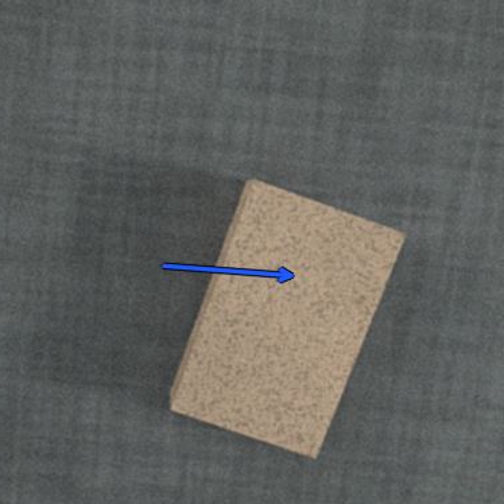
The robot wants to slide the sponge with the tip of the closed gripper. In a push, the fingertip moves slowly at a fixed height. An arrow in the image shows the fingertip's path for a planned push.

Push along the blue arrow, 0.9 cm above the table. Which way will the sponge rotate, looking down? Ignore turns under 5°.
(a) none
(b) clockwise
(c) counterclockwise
b
